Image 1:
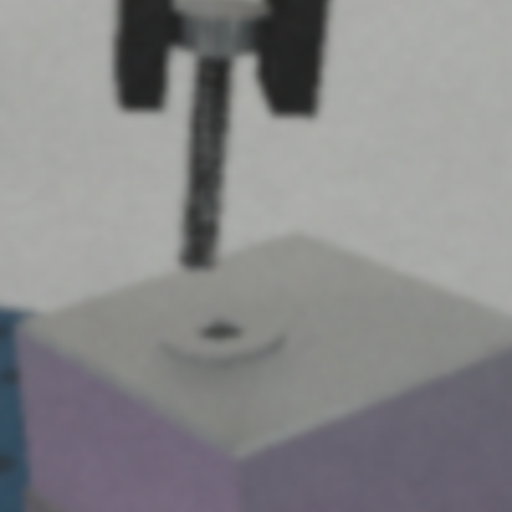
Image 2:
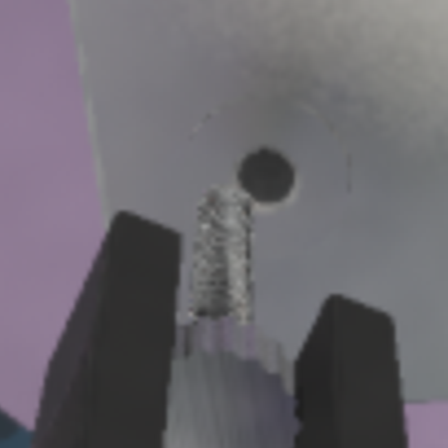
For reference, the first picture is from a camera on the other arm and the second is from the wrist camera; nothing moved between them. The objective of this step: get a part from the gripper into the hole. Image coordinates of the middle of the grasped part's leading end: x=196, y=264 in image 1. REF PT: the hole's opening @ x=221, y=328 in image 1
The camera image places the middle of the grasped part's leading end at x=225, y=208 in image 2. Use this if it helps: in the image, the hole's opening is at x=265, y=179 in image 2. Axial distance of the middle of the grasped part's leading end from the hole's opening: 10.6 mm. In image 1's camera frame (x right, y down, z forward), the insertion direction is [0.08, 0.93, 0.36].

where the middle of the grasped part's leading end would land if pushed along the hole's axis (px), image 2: x=238, y=170

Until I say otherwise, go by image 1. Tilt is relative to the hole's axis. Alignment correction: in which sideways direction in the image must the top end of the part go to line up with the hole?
Left

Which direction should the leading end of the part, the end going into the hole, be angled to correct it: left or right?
right

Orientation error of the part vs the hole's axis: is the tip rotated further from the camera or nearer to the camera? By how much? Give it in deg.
further, 2 degrees

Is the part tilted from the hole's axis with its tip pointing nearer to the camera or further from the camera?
further
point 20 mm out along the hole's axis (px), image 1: x=214, y=200
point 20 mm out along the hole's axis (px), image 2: x=243, y=254
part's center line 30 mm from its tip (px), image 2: x=217, y=369
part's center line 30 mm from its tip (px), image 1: x=214, y=64
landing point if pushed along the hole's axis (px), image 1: x=201, y=331
